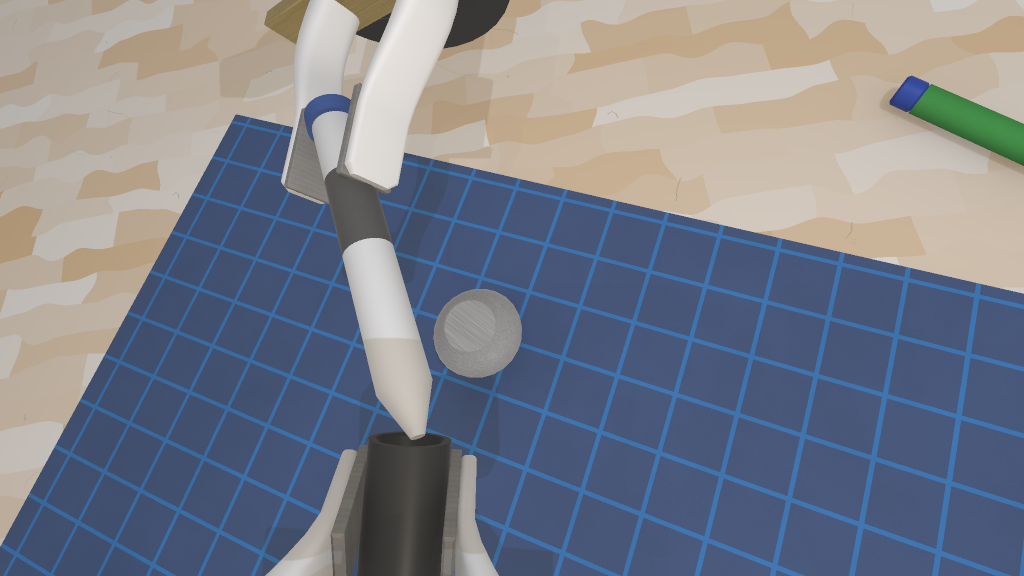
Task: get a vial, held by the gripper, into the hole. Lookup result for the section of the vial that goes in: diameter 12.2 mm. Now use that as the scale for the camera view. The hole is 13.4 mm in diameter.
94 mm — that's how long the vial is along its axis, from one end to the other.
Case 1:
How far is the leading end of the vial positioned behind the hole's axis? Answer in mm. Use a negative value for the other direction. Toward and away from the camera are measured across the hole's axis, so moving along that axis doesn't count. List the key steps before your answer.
Tip at [417, 436], hole at [410, 438]
Gap along the axis ≈ 0.9 mm
Pushed straight in, it lands at [417, 441]
Its miss has a component of 2.5 px toward the viewer
Scale that way ≈ 0.94 px/mm
Offset = 2.5 / 0.94 = 2.7 mm
Final answer: -2.7
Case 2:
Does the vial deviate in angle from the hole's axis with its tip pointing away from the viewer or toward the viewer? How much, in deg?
25° toward
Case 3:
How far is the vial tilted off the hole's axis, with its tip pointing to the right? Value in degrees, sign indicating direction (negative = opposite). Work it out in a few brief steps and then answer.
Tip at [417, 436]
50 mm back along its center line: [365, 241]
If it were straight, that would be at [435, 199]
The difference has a component of 71.8 px to the left
At about 4.45 px/mm, that's 71.8 / 4.45 = 16.1 mm
Its back end leans asin(16.1 / 50) = 19° that way, so its tip points to the right
Final answer: 19
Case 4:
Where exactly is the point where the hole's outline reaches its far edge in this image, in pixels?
[411, 433]
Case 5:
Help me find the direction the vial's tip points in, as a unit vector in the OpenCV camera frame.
[0.33, 0.84, -0.42]
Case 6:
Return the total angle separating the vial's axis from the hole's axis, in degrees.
31
